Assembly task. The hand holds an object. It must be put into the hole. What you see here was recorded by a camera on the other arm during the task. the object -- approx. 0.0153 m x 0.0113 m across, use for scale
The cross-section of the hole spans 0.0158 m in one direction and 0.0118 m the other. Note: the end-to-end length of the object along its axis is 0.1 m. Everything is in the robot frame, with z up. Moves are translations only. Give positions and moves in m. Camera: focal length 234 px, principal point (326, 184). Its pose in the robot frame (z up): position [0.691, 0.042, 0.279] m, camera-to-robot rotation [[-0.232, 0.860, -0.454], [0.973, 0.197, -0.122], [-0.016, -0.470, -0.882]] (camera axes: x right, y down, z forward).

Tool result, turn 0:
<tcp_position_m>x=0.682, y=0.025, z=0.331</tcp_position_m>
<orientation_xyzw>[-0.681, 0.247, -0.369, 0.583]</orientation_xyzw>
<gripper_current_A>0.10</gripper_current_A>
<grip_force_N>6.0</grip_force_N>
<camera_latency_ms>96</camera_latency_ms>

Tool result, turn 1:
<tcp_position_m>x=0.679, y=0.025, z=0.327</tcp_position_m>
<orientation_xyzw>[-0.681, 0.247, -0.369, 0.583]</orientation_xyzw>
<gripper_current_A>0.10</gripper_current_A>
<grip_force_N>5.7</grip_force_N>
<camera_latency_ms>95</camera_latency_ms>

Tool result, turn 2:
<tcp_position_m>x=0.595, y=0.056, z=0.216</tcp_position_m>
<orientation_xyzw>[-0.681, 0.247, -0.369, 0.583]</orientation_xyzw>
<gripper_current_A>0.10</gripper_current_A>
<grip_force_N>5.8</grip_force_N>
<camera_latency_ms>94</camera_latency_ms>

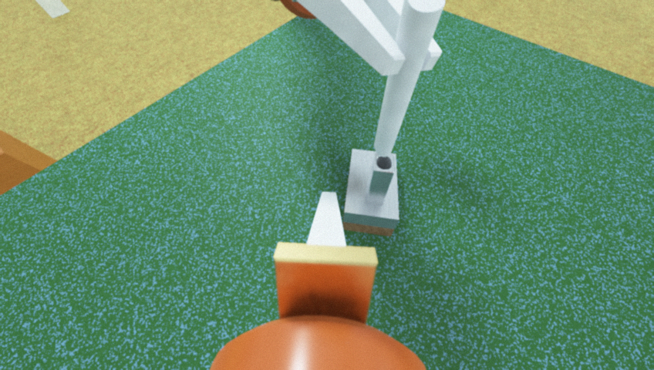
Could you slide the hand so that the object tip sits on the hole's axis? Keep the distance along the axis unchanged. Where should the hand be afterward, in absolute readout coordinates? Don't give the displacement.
x=0.591, y=0.061, z=0.215
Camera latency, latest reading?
94 ms
